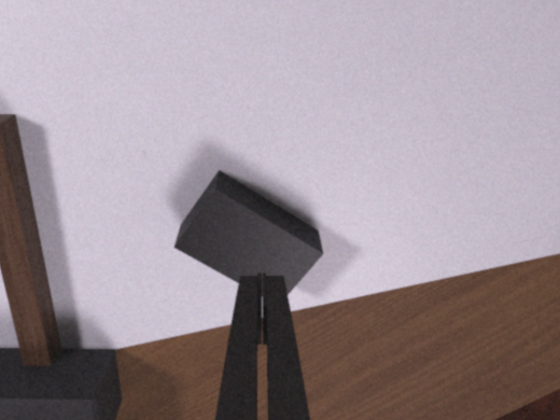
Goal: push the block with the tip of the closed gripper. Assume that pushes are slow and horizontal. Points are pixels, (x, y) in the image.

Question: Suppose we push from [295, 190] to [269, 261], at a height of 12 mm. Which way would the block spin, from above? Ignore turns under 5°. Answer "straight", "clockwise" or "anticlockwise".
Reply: clockwise
